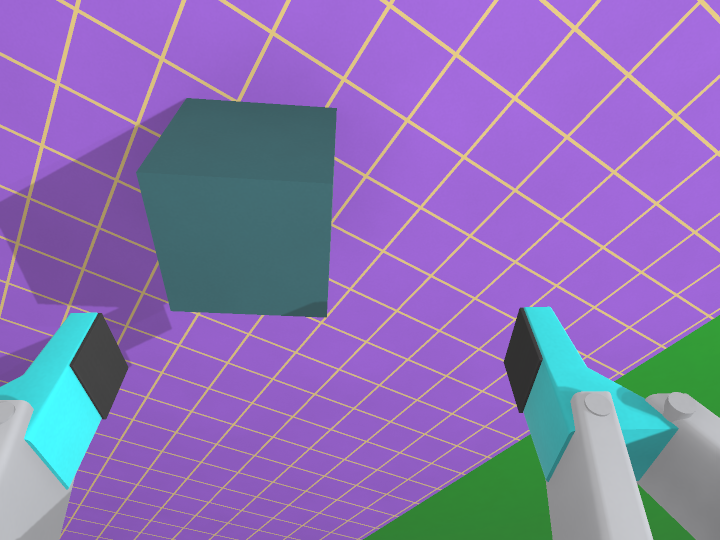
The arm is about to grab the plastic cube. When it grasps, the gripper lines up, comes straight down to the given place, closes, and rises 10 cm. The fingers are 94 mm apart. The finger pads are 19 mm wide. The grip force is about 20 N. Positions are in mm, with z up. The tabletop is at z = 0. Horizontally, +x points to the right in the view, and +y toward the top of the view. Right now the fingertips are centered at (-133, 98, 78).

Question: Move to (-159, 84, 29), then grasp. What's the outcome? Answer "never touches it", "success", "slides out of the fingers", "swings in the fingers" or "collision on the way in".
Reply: success

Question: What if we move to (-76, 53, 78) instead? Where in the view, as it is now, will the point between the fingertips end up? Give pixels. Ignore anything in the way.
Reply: (514, 436)

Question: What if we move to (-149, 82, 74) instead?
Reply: (258, 367)
